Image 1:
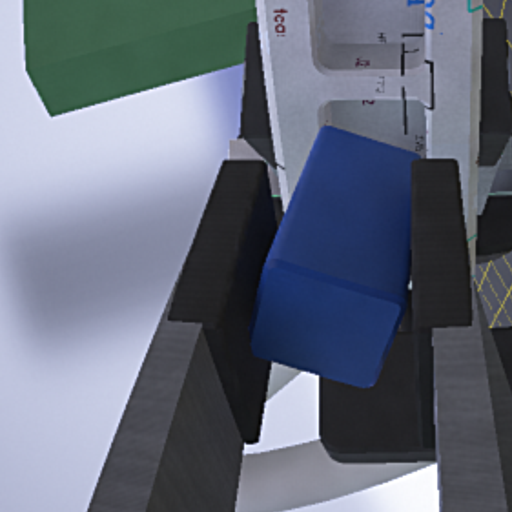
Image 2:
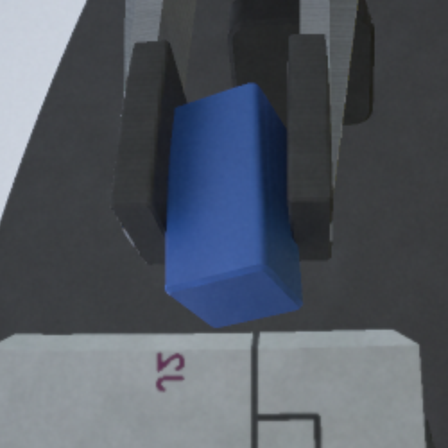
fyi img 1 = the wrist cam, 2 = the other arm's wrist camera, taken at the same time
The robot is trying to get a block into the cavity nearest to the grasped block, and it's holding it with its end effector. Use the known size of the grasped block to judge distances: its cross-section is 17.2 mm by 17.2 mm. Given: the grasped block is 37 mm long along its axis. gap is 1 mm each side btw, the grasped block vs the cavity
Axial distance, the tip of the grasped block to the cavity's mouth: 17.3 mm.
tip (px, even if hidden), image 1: (359, 181)
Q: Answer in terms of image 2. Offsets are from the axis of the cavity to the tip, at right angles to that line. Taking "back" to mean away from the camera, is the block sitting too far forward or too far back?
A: too far back
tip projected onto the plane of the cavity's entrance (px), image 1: (364, 125)
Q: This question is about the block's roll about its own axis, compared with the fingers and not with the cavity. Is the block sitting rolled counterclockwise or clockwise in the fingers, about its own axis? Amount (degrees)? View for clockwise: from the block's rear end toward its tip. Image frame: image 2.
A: 19 degrees clockwise
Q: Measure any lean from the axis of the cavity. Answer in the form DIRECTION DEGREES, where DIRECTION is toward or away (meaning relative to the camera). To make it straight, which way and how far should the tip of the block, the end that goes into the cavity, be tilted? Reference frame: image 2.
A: away 7
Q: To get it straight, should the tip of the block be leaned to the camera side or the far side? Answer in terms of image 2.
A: Lean it 7° to the far side.
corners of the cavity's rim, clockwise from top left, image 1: (321, 102), (426, 101), (427, 186), (329, 187)
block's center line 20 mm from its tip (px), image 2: (232, 195)
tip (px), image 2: (236, 301)
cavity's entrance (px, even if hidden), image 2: (244, 405)
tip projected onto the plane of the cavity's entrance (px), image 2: (235, 411)
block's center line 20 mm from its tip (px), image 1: (340, 252)
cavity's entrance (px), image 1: (376, 146)
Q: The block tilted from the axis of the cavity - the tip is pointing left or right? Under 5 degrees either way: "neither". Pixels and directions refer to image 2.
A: neither
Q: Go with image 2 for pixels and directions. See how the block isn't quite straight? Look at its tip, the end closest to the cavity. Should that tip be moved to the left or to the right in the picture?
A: Left
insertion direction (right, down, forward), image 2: [0.04, 0.93, -0.36]
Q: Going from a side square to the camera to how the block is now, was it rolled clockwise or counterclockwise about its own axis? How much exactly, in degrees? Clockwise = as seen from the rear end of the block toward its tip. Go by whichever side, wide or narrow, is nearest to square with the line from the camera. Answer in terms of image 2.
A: 24 degrees clockwise
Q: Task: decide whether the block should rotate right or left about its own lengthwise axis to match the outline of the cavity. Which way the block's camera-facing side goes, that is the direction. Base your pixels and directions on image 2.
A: right
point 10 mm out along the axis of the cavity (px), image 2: (244, 338)
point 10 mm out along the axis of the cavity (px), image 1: (374, 177)
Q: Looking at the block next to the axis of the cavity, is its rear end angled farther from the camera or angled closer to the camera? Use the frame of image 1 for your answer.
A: closer
